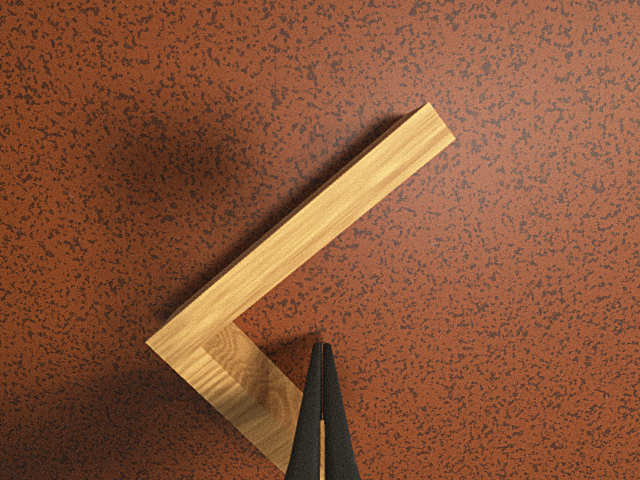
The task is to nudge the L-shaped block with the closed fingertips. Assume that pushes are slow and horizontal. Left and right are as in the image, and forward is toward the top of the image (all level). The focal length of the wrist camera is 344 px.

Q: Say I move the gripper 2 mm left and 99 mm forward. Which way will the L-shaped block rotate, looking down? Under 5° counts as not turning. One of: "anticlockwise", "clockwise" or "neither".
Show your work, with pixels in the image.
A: The push goes from (322, 346) to (318, 131).
In the image, it goes mostly up.
The center of mass is at (282, 310). Projected to the push's height, it's at (284, 305).
The push's line passes right of the center of mass.
Pushing up, right of the center of mass, turns it counterclockwise.
Answer: anticlockwise
